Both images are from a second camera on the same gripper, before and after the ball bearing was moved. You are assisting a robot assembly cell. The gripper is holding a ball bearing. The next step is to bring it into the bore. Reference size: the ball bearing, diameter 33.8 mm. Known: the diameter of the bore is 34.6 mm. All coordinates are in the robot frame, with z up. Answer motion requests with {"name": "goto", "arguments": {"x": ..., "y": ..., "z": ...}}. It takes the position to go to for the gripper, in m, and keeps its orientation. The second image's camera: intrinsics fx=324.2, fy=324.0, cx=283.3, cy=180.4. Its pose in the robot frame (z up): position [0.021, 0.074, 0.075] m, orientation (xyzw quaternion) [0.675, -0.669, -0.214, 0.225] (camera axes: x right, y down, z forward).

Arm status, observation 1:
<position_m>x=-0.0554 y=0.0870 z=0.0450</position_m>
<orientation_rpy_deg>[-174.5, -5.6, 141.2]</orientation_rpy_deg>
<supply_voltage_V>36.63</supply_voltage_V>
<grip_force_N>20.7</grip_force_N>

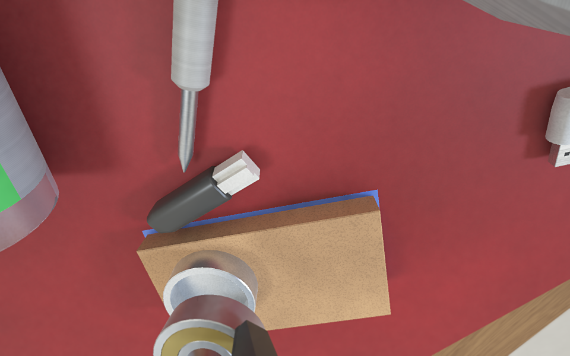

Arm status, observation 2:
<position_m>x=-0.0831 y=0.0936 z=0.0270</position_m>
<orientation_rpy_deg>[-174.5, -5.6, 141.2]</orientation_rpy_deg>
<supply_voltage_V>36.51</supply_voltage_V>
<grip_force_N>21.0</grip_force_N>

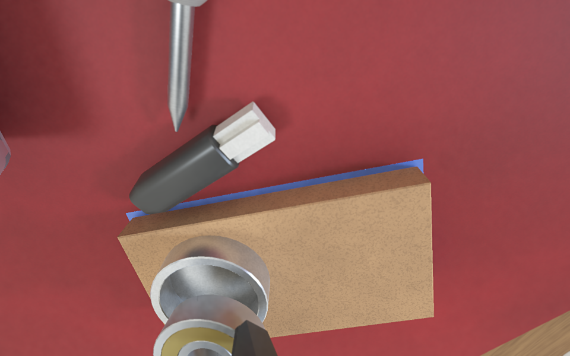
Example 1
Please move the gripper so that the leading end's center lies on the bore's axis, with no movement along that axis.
{"name": "goto", "arguments": {"x": -0.0777, "y": 0.0978, "z": 0.0259}}
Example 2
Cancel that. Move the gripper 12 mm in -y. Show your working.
Now at x=-0.0831 y=0.0936 z=0.0270
Move by x=0.0000 y=-0.0120 z=0.0000
x: -0.0831 + 0.0000 = -0.0831
y: 0.0936 - 0.0120 = 0.0816
z: 0.0270 + 0.0000 = 0.0270
Final answer: {"name": "goto", "arguments": {"x": -0.0831, "y": 0.0816, "z": 0.0270}}
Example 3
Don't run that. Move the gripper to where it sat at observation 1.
{"name": "goto", "arguments": {"x": -0.0554, "y": 0.0870, "z": 0.0450}}
